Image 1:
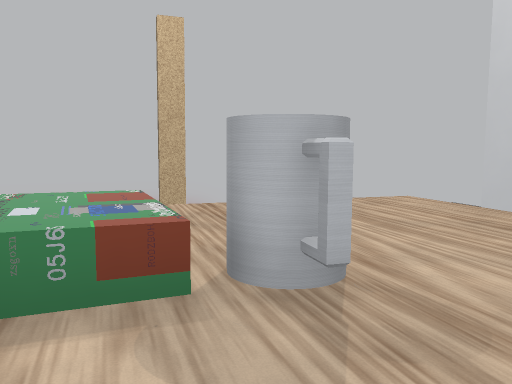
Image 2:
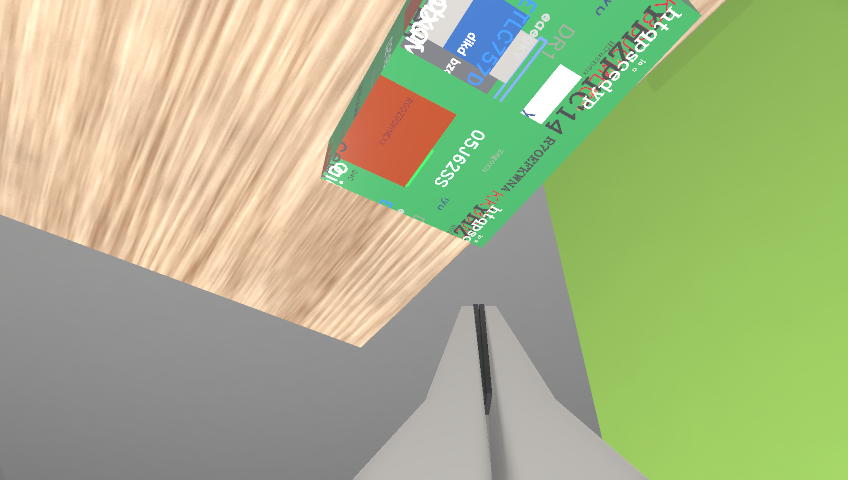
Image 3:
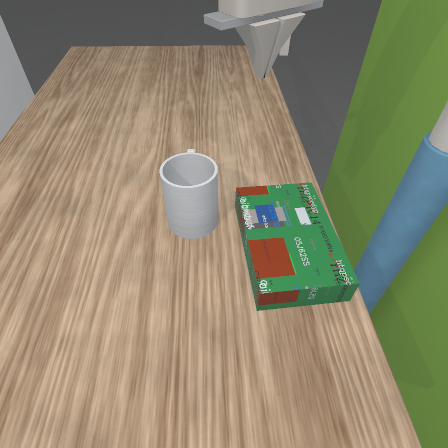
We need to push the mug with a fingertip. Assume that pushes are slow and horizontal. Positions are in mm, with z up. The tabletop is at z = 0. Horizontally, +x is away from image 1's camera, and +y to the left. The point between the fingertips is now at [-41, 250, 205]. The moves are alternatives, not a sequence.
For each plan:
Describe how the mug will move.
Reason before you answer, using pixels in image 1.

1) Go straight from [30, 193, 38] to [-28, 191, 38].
Center of mass: [290, 206]
Path: [253, 193] to [256, 203]
Looking along the push, its line passes 19 mm right of the center of mass.
Pushing on the right turns it counterclockwise.
Answer: It slides, and turns counterclockwise by about 40° (seen from above).

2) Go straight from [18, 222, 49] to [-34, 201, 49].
Center of mass: [290, 206]
Path: [211, 180] to [239, 187]
Looking along the push, its line passes 24 mm right of the center of mass.
Pushing on the right turns it counterclockwise.
Answer: It slides, and turns counterclockwise by about 15° (seen from above).
